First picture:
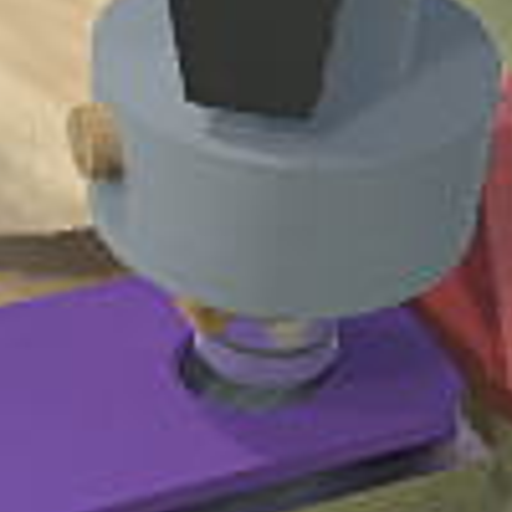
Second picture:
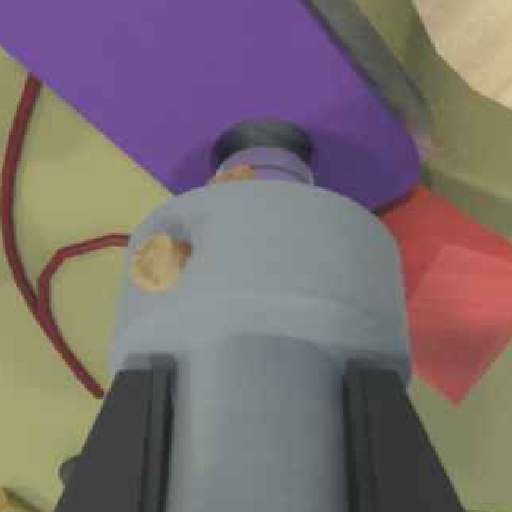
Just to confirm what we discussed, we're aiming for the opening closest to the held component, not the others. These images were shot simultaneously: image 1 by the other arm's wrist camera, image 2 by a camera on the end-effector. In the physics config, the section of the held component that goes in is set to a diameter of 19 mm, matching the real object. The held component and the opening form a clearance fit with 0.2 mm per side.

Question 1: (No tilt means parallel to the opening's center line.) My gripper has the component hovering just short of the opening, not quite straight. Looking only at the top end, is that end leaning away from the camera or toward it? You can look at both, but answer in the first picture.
Toward the camera.
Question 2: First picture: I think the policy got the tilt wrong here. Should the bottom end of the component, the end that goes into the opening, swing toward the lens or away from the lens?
toward
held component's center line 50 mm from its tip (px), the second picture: (258, 413)
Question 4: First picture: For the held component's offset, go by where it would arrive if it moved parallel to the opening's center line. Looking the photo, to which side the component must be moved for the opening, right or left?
Left
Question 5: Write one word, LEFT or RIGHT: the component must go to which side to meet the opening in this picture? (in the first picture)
LEFT
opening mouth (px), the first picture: (251, 362)
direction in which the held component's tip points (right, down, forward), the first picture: [-0.05, 0.69, 0.72]
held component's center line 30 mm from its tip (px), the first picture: (285, 149)
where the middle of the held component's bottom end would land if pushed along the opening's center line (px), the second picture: (263, 167)
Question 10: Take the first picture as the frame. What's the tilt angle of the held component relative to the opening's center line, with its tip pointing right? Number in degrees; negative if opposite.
-2
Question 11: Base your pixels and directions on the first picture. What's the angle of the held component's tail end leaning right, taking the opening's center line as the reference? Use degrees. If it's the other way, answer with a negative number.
2
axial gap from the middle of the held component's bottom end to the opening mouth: 3 mm
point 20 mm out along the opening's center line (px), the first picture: (257, 234)
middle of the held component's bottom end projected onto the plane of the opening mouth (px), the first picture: (264, 364)
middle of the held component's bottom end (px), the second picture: (264, 180)
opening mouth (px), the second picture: (264, 161)
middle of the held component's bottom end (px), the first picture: (265, 343)
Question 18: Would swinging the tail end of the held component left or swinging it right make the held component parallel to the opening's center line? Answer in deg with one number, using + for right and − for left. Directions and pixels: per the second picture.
2
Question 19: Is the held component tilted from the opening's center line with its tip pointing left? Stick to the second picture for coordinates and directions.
no
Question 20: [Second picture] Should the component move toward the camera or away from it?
toward
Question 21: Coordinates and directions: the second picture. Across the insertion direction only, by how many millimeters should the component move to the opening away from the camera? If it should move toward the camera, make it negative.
-2 mm
